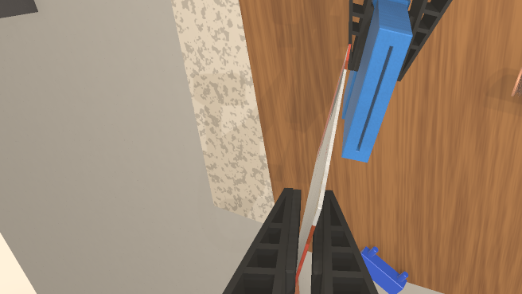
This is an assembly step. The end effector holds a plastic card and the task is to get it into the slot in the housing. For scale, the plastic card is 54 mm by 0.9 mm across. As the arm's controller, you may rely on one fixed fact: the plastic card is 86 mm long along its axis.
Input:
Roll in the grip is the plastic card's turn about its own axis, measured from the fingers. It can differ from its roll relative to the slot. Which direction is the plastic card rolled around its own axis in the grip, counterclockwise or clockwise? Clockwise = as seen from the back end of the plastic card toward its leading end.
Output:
Clockwise
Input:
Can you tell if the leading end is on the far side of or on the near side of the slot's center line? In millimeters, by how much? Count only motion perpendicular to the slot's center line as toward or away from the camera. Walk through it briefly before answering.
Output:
Leading end at (332, 103), slot at (372, 104)
Gap along the axis ≈ 8.3 mm
Pushed straight in, it lands at (334, 93)
Its miss has a component of 8.8 px to the near side
Scale that way ≈ 1.99 px/mm
Offset = 8.8 / 1.99 = 4.4 mm
Answer: Near side, 4.4 mm
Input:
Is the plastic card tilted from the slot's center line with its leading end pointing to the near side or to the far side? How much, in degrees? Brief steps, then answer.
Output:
If it were straight, the plastic card would be seen about 32° from end-on
It's seen about 31° from end-on
Its back end leans 32 - 31 = 1° to the near side, so its leading end points to the far side
Answer: Far side, 1°
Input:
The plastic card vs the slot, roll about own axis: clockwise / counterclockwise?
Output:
Clockwise
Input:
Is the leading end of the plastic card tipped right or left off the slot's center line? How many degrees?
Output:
Right, 2°
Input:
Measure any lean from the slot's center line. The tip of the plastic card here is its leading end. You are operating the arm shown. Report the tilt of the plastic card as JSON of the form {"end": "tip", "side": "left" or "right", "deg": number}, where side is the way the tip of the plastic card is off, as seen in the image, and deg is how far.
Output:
{"end": "tip", "side": "right", "deg": 2}
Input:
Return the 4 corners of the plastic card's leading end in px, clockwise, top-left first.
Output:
(347, 46), (350, 47), (320, 150), (318, 149)
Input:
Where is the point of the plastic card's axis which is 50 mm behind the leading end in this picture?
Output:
(316, 183)
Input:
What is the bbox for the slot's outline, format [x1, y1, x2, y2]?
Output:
[356, 48, 392, 150]
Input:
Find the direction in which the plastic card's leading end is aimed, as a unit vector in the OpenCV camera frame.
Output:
[0.11, -0.65, 0.75]
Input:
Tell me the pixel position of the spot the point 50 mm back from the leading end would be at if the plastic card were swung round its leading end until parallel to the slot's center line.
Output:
(322, 185)
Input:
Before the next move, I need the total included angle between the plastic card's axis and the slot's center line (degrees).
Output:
2°
